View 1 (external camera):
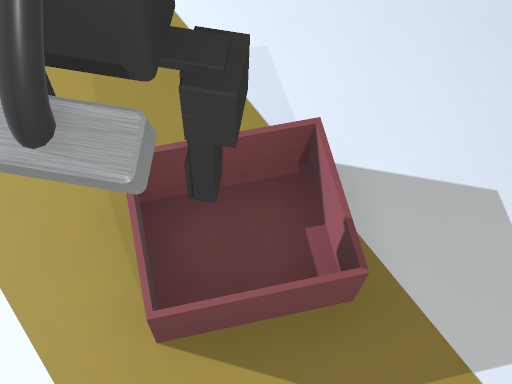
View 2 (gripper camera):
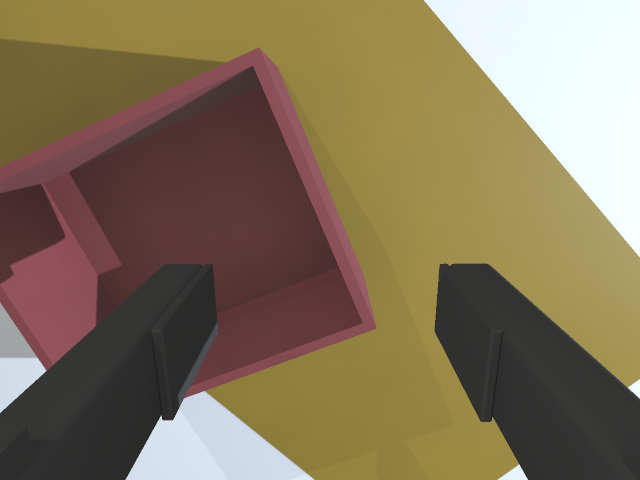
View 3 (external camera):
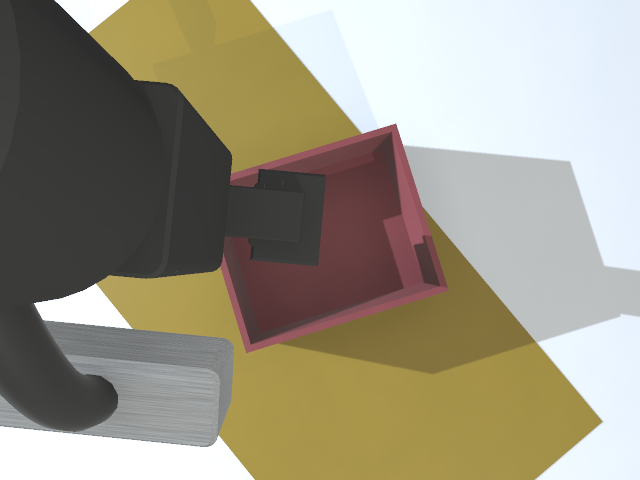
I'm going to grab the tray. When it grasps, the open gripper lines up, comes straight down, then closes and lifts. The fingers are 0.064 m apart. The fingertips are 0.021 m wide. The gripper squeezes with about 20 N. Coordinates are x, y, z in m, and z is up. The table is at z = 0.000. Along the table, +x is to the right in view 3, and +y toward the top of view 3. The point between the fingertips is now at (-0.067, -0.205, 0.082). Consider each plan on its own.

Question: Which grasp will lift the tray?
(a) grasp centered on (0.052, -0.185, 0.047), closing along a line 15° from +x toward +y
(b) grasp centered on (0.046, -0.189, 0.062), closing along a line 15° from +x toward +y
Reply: (a)

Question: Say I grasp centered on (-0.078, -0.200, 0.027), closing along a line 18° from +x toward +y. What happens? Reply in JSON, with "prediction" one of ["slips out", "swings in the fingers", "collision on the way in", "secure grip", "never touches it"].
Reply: {"prediction": "secure grip"}

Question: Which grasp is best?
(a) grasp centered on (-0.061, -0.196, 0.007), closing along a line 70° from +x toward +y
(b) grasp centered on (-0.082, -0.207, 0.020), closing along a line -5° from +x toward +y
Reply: (b)

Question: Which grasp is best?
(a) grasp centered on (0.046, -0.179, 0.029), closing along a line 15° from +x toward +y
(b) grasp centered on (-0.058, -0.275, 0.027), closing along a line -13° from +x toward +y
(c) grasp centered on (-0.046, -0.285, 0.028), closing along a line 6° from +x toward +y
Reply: (a)

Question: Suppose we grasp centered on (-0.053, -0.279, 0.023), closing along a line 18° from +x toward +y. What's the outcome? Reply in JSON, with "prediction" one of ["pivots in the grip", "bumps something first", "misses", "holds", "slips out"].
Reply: {"prediction": "bumps something first"}

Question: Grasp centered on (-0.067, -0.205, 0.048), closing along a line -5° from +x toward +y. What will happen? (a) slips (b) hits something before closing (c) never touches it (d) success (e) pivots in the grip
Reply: d
